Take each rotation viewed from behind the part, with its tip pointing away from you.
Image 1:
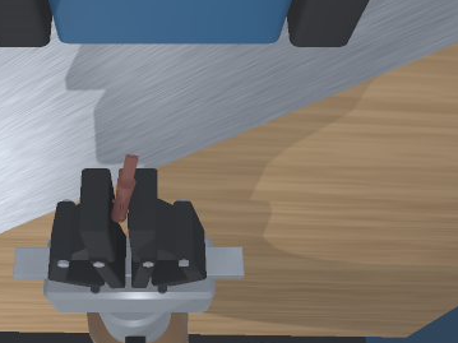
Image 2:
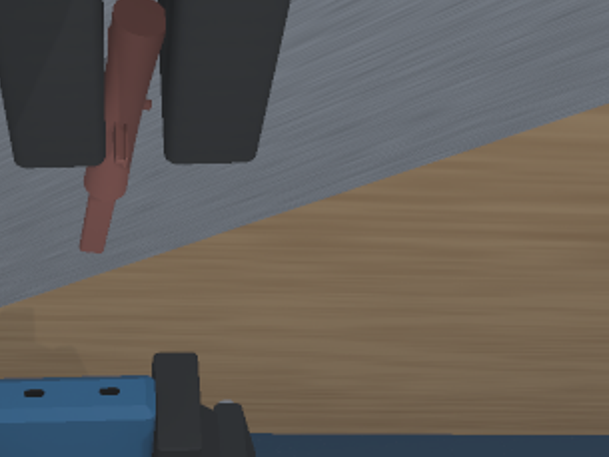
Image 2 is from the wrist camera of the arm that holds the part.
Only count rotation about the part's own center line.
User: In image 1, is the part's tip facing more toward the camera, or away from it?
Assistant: toward
